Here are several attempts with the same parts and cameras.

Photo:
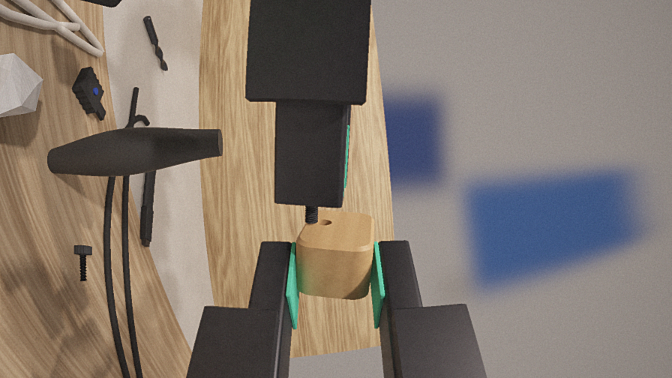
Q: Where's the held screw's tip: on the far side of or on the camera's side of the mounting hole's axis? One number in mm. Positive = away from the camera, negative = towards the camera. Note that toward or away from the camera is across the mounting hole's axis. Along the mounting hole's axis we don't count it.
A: -2

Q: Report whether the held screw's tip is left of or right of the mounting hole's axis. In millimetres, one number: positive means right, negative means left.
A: -5
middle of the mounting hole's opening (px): (323, 222)
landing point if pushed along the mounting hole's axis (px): (311, 223)

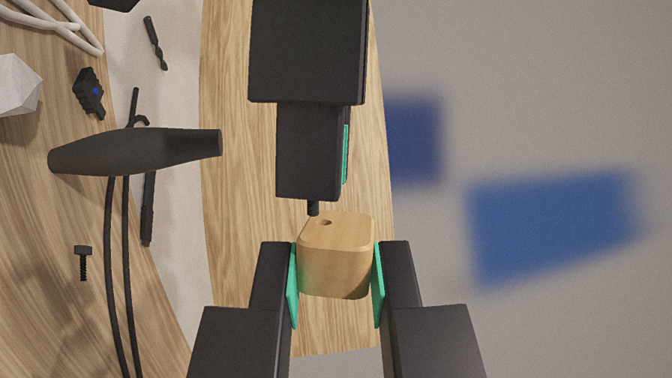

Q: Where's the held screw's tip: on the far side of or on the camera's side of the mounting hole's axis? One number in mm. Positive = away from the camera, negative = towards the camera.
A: 8

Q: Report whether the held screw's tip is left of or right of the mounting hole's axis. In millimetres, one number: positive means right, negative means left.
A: -4
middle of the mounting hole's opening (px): (323, 222)
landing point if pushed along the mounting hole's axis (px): (313, 215)

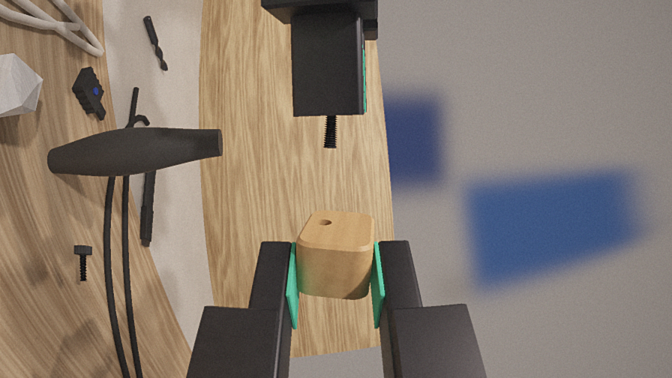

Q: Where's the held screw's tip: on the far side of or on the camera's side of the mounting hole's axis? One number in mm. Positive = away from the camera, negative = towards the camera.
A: 0

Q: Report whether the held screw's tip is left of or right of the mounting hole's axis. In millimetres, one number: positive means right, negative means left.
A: 1
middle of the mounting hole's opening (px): (323, 222)
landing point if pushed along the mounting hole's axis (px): (326, 222)

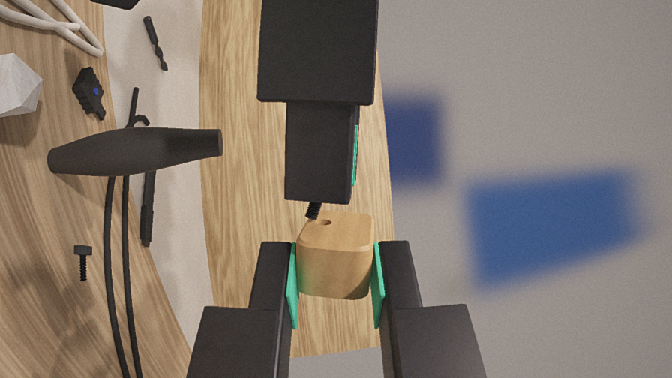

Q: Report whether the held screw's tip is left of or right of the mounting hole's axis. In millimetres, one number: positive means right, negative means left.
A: -5
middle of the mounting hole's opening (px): (323, 222)
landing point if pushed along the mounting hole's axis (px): (310, 221)

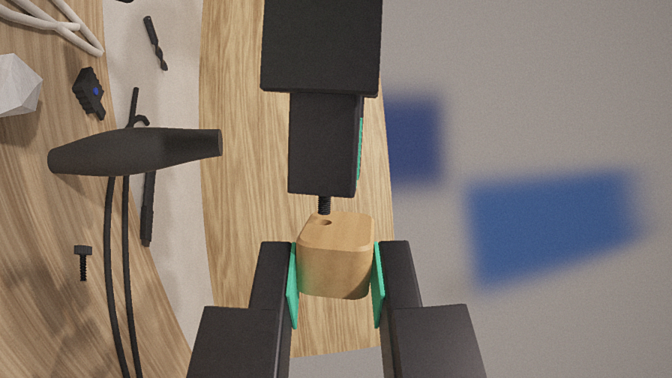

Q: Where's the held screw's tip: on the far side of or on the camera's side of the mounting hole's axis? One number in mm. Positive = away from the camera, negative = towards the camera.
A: 0

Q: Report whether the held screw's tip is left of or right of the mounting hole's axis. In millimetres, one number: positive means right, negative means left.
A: 0
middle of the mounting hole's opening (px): (323, 222)
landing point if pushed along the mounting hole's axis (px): (323, 222)

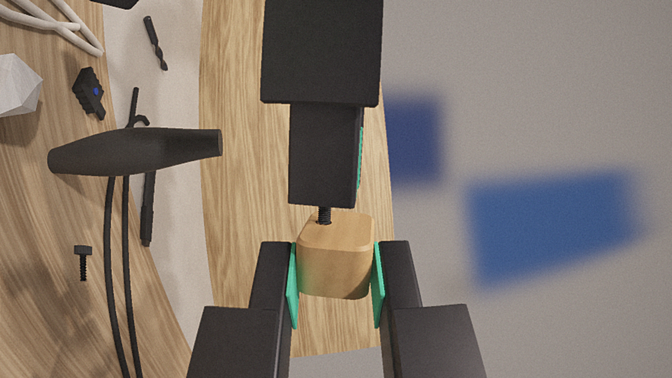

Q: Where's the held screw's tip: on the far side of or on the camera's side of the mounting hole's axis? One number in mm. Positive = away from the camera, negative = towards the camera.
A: 0

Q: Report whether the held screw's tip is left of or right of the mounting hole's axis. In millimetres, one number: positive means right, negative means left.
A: 0
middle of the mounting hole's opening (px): (323, 222)
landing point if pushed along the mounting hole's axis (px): (324, 222)

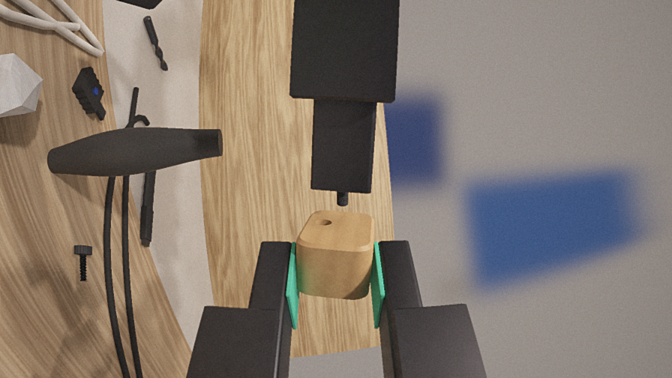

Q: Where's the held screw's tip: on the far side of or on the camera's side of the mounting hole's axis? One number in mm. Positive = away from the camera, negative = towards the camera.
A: 17

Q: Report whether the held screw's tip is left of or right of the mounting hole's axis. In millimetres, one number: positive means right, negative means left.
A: 7
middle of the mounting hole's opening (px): (323, 222)
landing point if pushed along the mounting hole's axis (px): (342, 208)

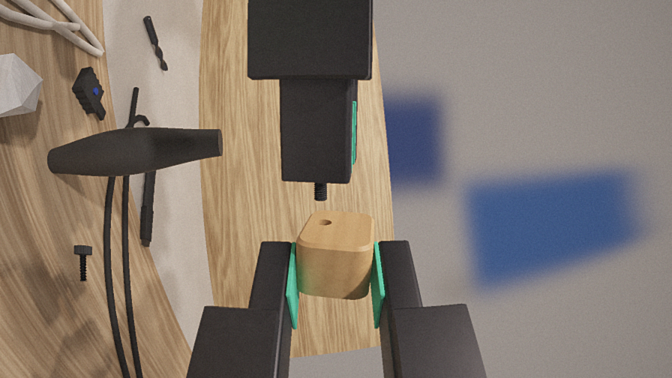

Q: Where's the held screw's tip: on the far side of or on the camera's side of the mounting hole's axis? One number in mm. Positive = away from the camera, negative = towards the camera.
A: 0

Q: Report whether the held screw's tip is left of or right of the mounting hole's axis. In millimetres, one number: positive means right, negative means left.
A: -1
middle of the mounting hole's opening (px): (323, 222)
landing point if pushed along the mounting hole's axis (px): (319, 221)
